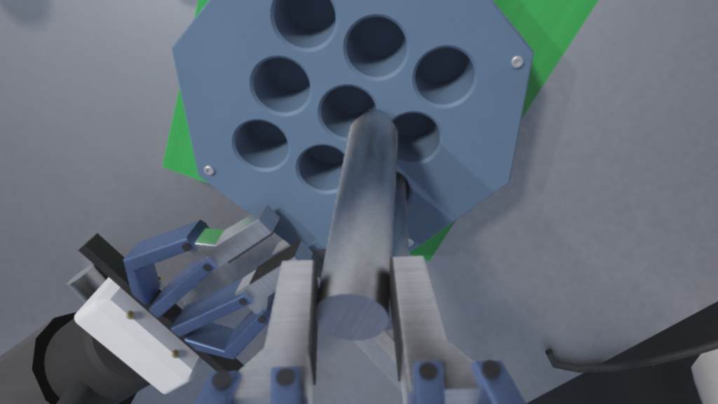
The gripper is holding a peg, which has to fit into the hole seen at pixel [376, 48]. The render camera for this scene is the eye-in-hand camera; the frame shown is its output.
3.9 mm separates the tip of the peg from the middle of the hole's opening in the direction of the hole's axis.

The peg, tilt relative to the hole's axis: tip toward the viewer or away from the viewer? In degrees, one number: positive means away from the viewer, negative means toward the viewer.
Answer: -6
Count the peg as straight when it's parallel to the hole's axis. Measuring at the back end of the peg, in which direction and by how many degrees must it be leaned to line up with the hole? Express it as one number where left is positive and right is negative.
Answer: -2°
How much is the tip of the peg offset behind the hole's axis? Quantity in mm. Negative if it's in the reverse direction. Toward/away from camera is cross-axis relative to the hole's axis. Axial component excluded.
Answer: 31.9
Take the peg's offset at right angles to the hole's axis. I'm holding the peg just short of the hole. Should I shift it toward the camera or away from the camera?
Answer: I should shift it toward the camera.
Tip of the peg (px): [375, 120]
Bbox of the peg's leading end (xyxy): [362, 108, 388, 131]
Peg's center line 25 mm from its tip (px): [371, 150]
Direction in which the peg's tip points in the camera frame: [0.09, -0.64, 0.77]
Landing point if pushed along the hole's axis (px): [375, 116]
